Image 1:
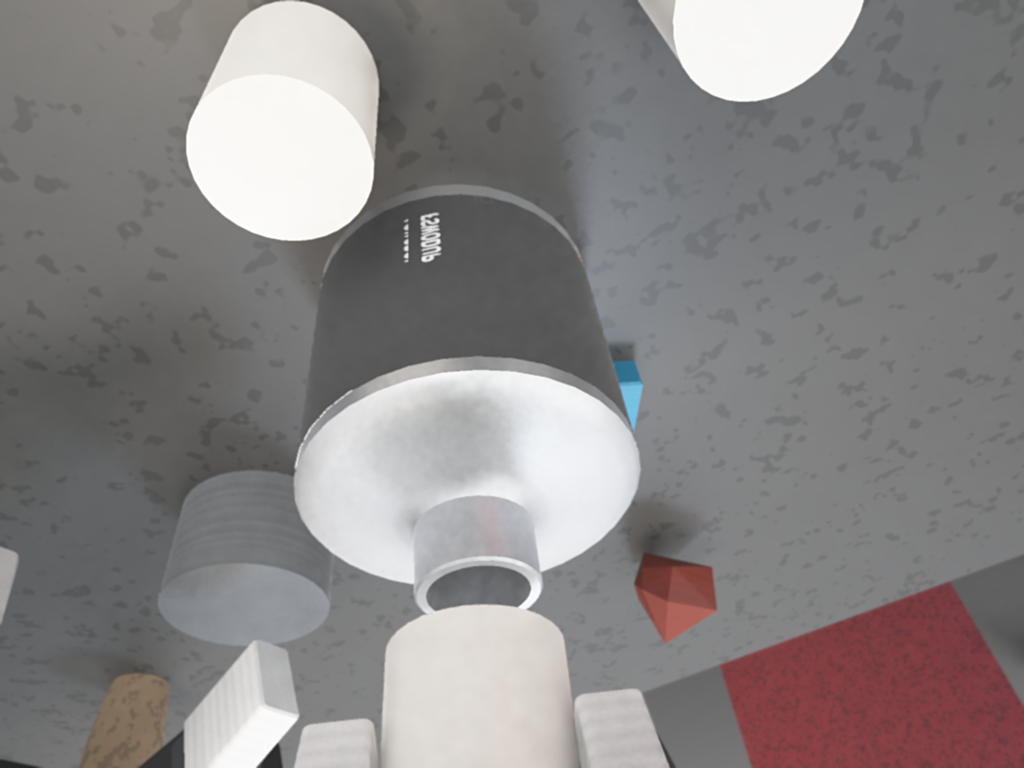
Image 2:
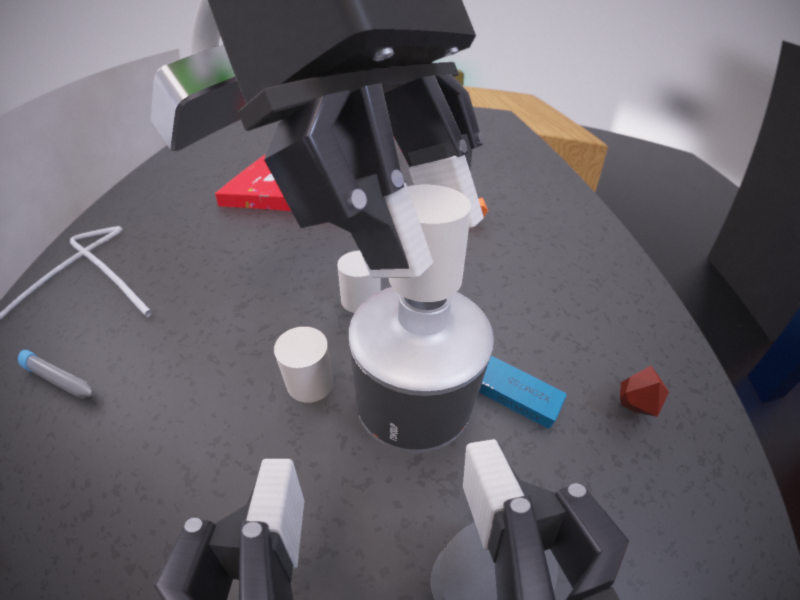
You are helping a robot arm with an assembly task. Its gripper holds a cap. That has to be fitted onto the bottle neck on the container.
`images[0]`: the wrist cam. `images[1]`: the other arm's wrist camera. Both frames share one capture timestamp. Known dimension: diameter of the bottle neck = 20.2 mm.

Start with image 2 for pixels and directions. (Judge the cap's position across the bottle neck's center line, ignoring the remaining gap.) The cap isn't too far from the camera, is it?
No, it isn't.

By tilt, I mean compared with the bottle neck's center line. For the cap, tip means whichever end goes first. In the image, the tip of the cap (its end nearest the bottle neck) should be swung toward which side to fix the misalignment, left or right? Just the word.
left

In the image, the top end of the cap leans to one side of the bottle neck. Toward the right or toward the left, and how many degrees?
Toward the left, 2°

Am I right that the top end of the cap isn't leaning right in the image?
Yes
